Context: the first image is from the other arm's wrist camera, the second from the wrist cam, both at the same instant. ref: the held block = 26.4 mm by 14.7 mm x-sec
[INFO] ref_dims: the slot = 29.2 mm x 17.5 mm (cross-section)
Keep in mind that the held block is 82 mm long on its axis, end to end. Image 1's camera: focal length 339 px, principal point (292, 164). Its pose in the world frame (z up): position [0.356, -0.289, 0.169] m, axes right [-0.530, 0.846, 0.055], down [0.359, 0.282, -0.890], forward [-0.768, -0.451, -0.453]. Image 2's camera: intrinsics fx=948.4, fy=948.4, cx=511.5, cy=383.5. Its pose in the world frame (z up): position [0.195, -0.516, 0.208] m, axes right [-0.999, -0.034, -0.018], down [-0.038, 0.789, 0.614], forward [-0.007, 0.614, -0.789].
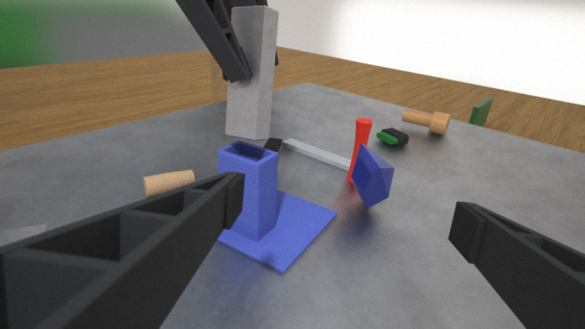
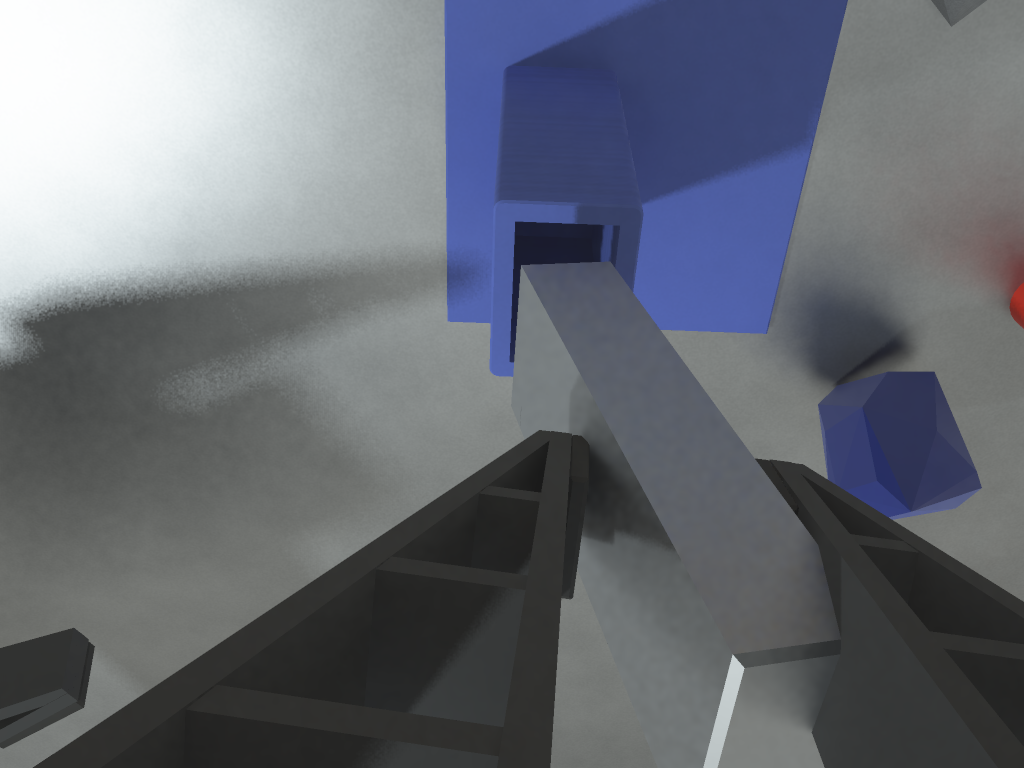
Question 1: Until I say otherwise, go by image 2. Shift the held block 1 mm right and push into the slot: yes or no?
No. Swing the held block's tail end 14.1° left and 4.5° away from the camera, pivoting on its tip. Twist it 2.1° counterclockwise, as seen from its tail end. Then make that move, and slide it straight in.
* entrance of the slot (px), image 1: (247, 151)
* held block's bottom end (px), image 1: (247, 137)
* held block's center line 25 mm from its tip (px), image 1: (249, 100)
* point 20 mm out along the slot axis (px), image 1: (247, 124)
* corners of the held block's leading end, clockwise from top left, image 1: (227, 135), (239, 134), (267, 139), (255, 141)
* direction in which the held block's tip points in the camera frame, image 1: [-0.09, 0.97, 0.21]
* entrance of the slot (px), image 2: (561, 297)
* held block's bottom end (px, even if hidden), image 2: (557, 333)
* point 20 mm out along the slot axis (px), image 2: (564, 365)
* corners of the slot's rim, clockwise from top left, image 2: (515, 221), (620, 225), (603, 365), (509, 362)
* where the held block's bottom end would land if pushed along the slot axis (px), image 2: (556, 297)
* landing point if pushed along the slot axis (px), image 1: (247, 152)
